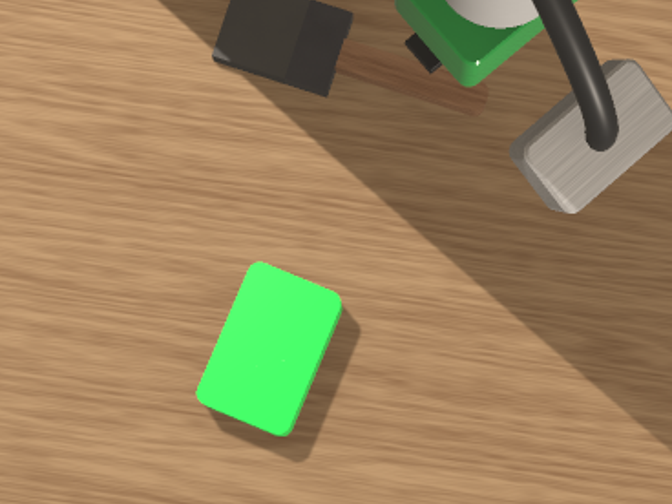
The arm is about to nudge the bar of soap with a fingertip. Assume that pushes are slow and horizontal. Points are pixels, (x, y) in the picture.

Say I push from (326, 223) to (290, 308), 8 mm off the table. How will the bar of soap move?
It slides along with almost no turn.
